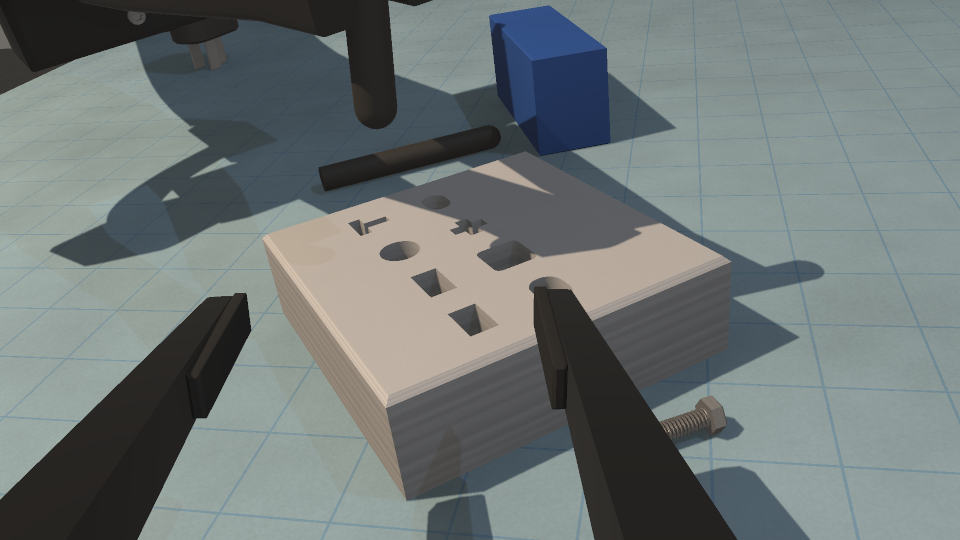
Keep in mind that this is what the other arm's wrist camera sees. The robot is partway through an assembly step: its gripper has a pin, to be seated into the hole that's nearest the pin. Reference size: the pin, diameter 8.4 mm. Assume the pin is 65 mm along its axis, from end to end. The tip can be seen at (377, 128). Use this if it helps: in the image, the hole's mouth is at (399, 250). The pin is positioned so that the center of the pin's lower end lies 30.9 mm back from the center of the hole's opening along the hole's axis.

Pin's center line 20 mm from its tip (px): (367, 23)
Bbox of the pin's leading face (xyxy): [368, 125, 387, 130]
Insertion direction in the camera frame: [0.12, 0.86, 0.50]
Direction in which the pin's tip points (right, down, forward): [0.04, 0.90, 0.44]
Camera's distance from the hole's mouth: 18.3 cm
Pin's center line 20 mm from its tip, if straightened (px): (358, 26)
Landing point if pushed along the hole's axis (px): (403, 263)
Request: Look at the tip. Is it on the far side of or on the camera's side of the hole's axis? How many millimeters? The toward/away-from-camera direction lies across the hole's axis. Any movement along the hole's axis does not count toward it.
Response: Camera's side, 6.0 mm
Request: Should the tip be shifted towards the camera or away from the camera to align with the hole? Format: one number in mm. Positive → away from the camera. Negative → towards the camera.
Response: 6.0
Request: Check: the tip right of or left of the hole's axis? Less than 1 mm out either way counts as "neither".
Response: neither
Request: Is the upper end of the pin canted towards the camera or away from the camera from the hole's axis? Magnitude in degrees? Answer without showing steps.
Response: Away, 3°
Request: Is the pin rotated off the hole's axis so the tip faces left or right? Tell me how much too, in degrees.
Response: Left, 5°
